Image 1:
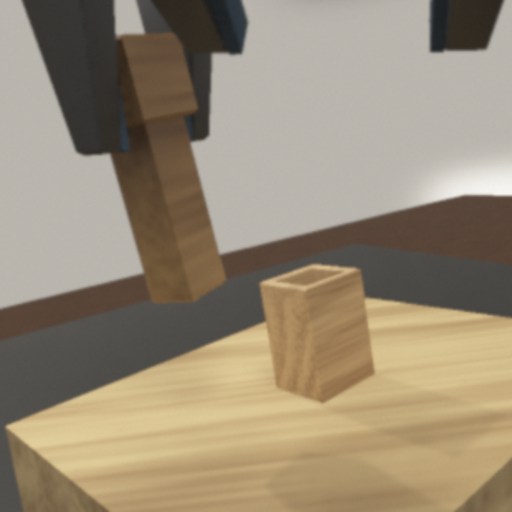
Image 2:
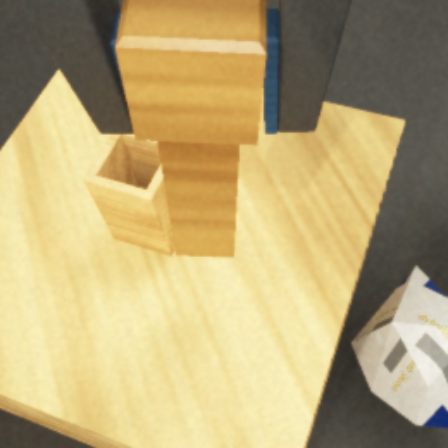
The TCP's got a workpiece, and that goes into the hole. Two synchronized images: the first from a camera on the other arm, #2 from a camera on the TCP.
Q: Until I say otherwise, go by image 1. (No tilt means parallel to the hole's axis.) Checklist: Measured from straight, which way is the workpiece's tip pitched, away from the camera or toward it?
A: The tip is pitched 3° away from the camera.
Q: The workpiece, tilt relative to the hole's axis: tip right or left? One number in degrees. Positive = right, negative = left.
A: 5
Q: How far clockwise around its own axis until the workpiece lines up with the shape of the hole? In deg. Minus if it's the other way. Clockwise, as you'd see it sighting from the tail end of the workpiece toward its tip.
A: 19
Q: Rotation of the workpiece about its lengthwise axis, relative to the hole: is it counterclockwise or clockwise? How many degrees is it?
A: 19° counterclockwise
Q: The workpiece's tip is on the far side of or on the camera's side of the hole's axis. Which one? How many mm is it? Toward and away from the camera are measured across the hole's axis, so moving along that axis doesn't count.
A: 2.4 mm to the camera's side
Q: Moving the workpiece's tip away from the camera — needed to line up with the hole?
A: Yes
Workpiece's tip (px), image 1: [190, 292]
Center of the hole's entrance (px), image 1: [310, 275]
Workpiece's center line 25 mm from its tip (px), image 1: [165, 201]
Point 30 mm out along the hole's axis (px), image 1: [294, 169]
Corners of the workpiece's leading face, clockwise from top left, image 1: [155, 303], [187, 284], [223, 282], [193, 301]
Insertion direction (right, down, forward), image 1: [0.13, 0.98, 0.11]
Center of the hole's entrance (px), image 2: [133, 160]
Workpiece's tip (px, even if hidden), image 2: [206, 232]
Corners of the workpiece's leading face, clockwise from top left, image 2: [182, 209], [233, 211], [231, 256], [178, 254]
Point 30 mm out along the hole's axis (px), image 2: [100, 73]
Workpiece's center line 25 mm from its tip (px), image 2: [203, 171]
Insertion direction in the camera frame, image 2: [0.06, 0.47, 0.88]
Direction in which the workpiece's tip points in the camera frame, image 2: [-0.03, 0.44, 0.90]
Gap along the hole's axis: 1.9 mm
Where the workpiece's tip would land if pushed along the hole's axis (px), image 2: [207, 236]
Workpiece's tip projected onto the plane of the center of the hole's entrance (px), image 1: [191, 299]
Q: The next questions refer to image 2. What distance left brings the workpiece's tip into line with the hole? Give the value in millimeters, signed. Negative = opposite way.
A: 12.4
